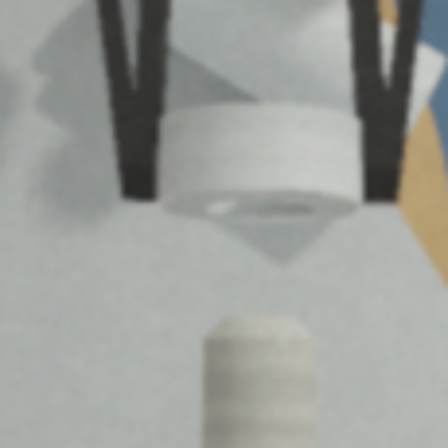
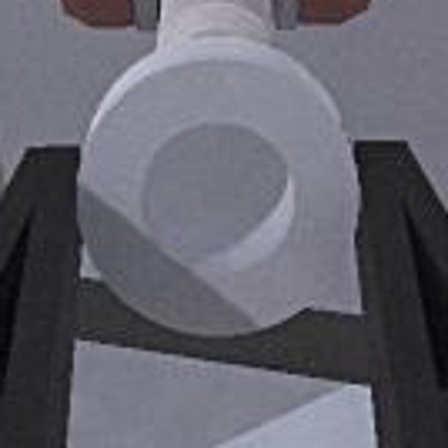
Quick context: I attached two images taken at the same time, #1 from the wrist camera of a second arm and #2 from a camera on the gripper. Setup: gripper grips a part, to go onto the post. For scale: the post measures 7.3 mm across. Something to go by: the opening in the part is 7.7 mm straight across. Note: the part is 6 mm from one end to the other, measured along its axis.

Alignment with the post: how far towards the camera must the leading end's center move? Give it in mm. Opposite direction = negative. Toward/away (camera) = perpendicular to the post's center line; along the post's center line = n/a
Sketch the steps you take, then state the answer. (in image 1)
Image 1: leading end at (259, 209), post at (259, 319)
Image 2: leading end at (217, 166), post at (216, 68)
Let g be the gap along the axis, d the offset away from image 1's camera, and s the offset to the right in image 1
s ≈ 0.0 mm
In image 1 it looks 7.1 mm out along the axis: 1.0 g - 0.08 d = 7.1
In image 2 it looks 5.2 mm out along the axis: 0.22 g + 0.98 d + 0.01 s = 5.2
Solving: g = 7.4 mm, d = 3.6 mm
=> 3.6
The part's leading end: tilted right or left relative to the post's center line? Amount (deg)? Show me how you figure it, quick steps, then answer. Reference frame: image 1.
Leading end at (259, 209)
10 mm back along its center line: (259, 65)
If it were straight, that would be at (259, 65)
The difference has a component of 0.2 px left
At about 13.91 px/mm, that's 0.2 / 13.91 = 0.0 mm
Its back end leans asin(0.0 / 10) = 0° that way
=> 0°
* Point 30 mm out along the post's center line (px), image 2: (218, 228)
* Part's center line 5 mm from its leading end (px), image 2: (217, 193)
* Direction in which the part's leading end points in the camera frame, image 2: [0.00, -0.07, 1.00]
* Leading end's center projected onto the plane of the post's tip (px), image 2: (217, 131)
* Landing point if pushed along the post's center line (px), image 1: (259, 324)
